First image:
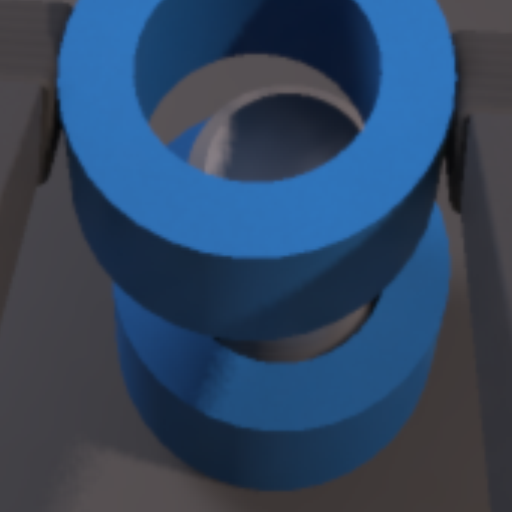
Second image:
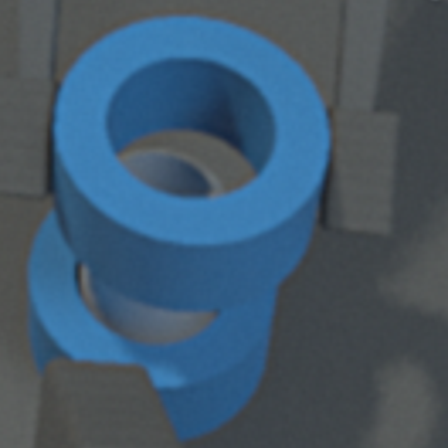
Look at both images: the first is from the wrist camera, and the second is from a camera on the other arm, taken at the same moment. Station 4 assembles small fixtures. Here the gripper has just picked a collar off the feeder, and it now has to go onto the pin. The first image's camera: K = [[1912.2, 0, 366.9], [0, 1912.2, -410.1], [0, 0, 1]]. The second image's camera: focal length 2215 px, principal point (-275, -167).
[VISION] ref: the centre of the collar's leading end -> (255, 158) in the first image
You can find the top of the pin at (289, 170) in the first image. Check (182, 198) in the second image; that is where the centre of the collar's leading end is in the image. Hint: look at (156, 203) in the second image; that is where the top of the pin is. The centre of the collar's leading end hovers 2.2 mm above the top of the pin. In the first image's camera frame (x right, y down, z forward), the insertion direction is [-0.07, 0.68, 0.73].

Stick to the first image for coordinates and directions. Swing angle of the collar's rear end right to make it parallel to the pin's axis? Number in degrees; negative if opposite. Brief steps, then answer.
Leading end at (255, 158)
10 mm back along its center line: (256, 111)
If it were straight, that would be at (258, 111)
The difference has a component of 1.4 px left
At about 10.13 px/mm, that's 1.4 / 10.13 = 0.1 mm
Its rear end leans asin(0.1 / 10) = 1° that way, so its leading end points right
Answer: 1
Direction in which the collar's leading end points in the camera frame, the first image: [-0.05, 0.68, 0.74]
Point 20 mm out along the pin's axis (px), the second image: (162, 129)
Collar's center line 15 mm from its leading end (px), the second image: (188, 142)
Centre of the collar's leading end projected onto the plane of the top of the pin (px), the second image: (181, 206)
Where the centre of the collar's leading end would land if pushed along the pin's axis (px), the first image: (255, 167)
